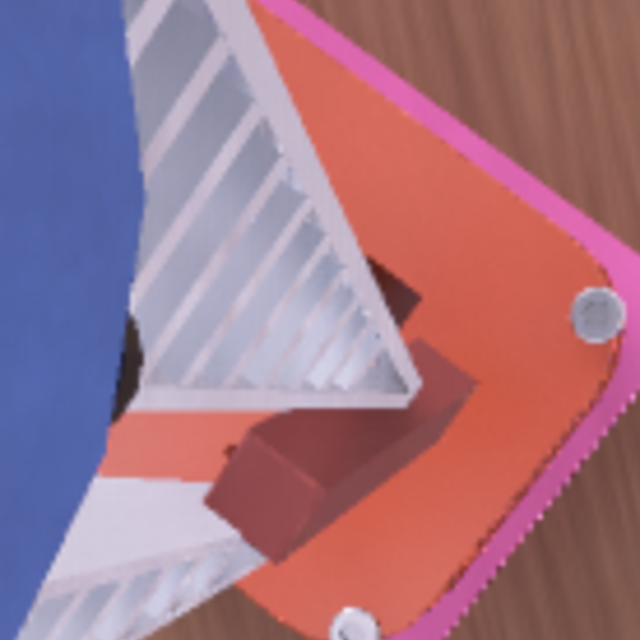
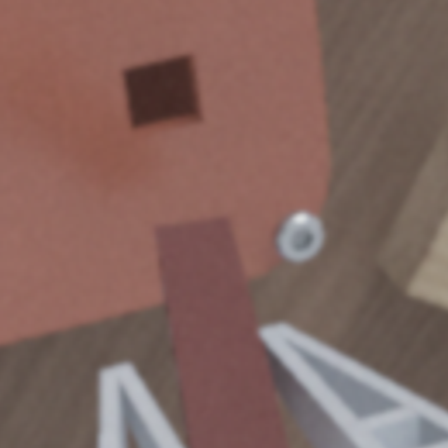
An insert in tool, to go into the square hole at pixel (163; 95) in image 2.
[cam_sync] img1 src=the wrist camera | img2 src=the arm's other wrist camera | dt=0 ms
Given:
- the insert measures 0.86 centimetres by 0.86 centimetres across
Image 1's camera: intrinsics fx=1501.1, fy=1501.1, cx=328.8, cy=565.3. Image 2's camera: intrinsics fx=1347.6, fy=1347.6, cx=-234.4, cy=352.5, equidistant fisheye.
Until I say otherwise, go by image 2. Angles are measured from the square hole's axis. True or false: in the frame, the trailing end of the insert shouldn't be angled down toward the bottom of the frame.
True
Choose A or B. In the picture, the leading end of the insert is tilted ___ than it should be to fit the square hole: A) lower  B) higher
B
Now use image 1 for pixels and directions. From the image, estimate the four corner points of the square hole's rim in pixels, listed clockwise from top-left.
[366, 253], [423, 297], [380, 356], [323, 313]
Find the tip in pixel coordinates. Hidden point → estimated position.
[429, 389]
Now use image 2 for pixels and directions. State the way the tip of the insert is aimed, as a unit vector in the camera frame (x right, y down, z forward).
[0.16, -0.57, 0.81]
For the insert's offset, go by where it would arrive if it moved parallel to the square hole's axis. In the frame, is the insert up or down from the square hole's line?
It's down from the line in the frame.
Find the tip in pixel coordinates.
[194, 251]
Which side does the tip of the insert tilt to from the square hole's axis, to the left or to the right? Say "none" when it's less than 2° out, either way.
Right
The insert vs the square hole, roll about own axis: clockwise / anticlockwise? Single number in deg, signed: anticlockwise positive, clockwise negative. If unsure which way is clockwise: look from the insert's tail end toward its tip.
0
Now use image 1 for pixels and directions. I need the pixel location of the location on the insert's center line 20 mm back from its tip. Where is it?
[371, 427]
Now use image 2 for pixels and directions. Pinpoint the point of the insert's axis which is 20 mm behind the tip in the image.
[216, 351]
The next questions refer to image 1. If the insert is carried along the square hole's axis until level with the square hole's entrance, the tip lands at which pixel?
[450, 387]
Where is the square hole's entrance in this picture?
[373, 305]
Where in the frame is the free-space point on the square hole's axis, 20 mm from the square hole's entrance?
[332, 299]
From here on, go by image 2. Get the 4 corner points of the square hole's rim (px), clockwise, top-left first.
[121, 69], [193, 52], [202, 121], [132, 138]
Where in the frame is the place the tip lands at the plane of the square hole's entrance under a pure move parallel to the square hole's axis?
[160, 202]
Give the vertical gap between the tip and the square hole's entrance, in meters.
0.013
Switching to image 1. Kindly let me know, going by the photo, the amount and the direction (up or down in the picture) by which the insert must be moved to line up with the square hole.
Up, 10 mm
